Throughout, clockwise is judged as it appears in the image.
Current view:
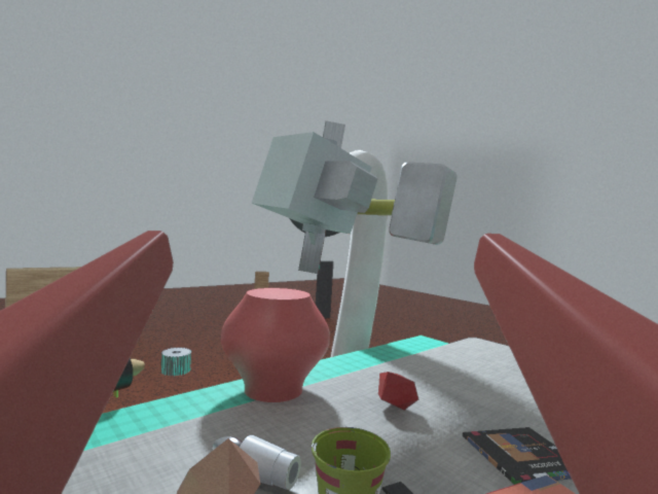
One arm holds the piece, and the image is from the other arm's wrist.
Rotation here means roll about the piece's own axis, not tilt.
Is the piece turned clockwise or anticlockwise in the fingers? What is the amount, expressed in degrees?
clockwise, 9°
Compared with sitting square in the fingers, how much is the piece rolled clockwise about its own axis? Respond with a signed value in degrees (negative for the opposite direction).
9
